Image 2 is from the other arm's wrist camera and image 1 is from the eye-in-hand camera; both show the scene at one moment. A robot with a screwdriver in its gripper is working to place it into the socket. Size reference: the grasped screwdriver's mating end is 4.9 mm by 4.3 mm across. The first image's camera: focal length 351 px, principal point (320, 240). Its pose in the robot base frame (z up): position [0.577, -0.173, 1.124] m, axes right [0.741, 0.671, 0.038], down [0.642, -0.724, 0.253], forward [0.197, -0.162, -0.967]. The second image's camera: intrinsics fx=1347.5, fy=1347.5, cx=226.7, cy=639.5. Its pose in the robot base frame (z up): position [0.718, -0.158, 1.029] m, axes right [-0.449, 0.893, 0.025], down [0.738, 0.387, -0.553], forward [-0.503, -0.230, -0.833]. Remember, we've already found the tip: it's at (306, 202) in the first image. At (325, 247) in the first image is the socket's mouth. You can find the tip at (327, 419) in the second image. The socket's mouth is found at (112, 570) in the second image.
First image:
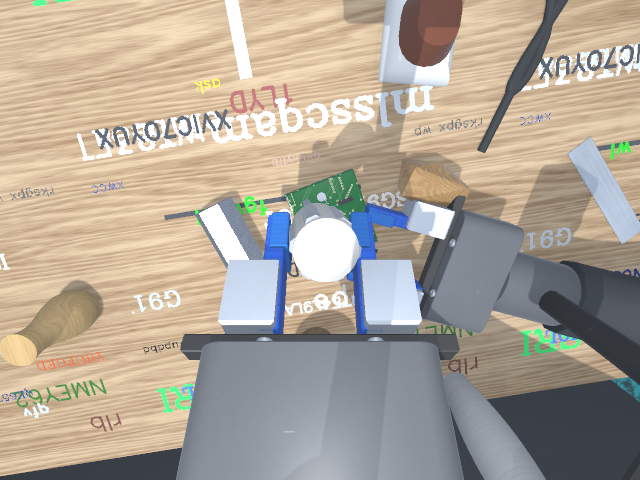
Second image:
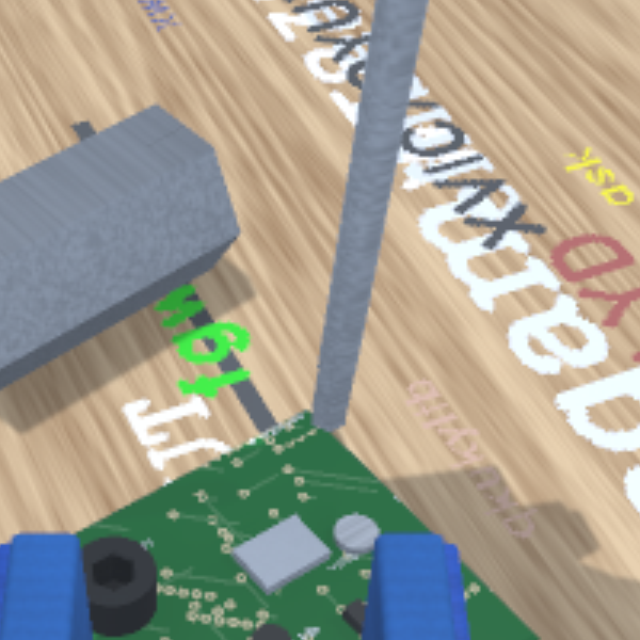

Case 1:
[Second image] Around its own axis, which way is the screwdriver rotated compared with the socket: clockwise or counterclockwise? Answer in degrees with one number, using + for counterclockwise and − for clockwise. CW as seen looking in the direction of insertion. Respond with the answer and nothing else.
-5
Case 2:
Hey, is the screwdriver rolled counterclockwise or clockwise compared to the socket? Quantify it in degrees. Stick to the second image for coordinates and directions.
Clockwise, 5°
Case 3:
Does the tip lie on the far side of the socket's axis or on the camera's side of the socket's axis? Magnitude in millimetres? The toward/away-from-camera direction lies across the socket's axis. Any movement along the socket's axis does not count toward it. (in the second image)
Far side, 21.4 mm
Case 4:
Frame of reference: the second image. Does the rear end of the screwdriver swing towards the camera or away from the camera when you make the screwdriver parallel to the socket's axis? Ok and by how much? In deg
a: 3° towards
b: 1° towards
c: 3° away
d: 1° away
c
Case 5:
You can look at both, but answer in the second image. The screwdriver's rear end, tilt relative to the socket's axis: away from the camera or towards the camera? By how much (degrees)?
Towards, 3°
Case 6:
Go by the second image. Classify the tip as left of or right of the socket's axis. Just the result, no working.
Right
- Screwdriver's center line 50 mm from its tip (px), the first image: (312, 215)
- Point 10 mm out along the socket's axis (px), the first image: (325, 251)
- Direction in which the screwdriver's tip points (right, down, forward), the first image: [-0.09, -0.24, 0.97]
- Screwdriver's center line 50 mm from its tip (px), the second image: (384, 97)
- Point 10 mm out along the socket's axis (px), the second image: (109, 521)
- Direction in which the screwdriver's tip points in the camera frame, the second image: [-0.05, 0.51, 0.86]
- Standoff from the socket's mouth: 6.4 mm
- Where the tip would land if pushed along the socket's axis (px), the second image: (323, 451)
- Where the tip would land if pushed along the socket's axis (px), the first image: (306, 201)
